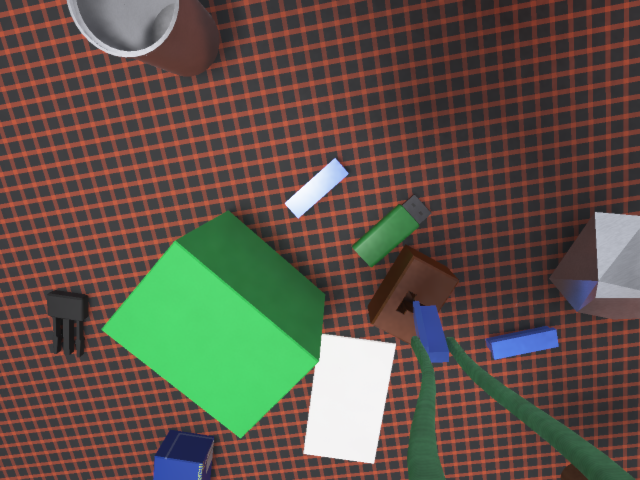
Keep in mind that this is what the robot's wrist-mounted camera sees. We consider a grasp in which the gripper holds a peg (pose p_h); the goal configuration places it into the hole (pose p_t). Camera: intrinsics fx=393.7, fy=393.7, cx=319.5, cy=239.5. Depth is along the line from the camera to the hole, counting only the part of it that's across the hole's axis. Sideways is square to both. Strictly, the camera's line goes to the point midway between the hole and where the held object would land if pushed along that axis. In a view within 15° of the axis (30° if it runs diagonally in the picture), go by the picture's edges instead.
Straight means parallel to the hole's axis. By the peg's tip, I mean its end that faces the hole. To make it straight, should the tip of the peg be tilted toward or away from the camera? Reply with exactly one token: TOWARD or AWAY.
AWAY
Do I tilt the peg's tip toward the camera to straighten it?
No.
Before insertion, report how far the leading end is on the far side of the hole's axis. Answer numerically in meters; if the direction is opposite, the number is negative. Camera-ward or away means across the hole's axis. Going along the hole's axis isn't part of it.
-0.0008
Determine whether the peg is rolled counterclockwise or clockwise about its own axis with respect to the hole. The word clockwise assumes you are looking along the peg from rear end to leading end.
counterclockwise
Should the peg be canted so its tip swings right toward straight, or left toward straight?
Left
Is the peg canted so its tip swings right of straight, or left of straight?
Right
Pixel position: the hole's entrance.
x=412, y=306
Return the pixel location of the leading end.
x=424, y=310
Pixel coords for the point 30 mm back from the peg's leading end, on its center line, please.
x=433, y=348
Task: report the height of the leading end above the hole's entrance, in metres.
0.0115 m
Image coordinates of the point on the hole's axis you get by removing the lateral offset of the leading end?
x=417, y=315
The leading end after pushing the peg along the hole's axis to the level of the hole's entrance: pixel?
x=419, y=301
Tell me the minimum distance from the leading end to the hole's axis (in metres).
0.0044 m
